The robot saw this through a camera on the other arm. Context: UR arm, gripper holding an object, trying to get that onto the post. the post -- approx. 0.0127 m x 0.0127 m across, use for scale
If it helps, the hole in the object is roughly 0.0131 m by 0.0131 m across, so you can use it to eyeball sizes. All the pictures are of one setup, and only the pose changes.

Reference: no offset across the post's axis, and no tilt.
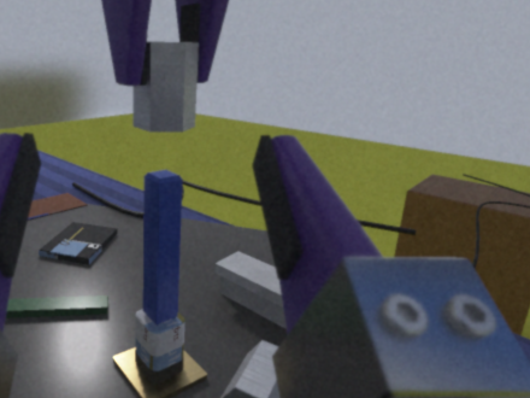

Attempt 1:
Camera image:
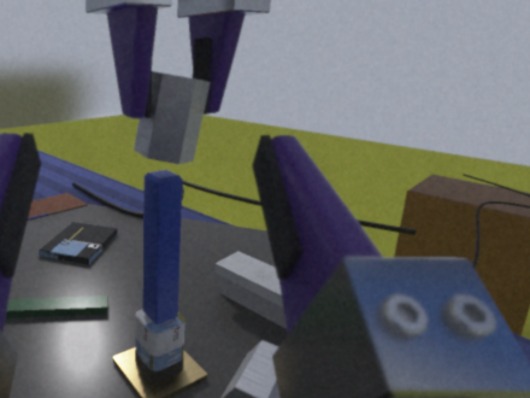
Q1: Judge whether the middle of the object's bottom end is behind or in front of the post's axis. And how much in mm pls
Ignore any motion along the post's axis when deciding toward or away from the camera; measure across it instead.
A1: 0.1 mm behind

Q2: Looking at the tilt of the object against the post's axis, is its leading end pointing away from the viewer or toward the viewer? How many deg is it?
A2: 3° toward

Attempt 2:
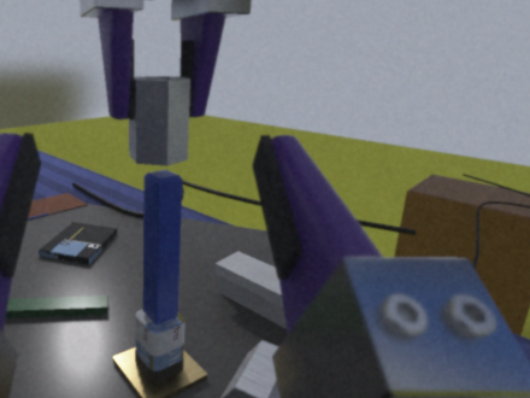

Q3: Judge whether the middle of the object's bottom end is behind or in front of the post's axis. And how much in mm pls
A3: 1.7 mm behind

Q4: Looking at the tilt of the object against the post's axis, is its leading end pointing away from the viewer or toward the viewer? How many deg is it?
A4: 1° away

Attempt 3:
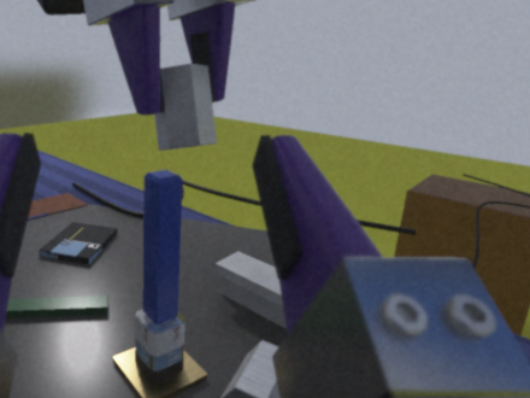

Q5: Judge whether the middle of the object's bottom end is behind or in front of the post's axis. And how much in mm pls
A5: 7.8 mm behind

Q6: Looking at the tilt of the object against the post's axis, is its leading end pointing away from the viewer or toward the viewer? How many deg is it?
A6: 14° toward

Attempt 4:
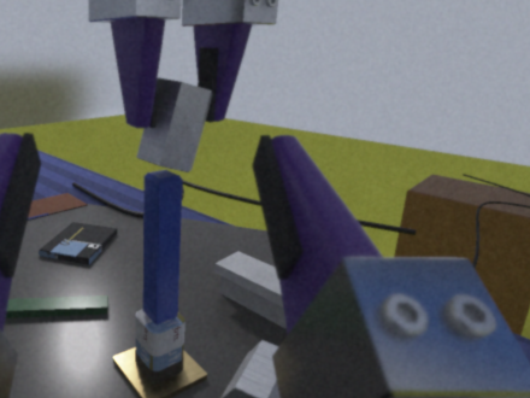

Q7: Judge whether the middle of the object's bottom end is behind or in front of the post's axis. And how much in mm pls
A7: 1.6 mm in front

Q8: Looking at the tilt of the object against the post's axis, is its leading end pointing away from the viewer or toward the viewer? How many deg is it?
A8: 10° toward

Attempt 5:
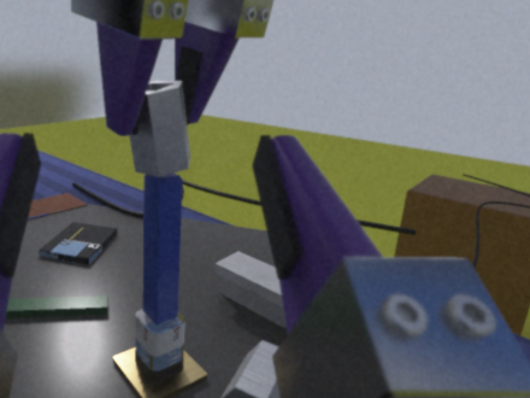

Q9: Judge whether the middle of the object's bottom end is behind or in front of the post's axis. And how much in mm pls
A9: 0.1 mm behind

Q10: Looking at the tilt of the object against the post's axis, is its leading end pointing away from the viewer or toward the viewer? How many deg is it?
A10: 6° away
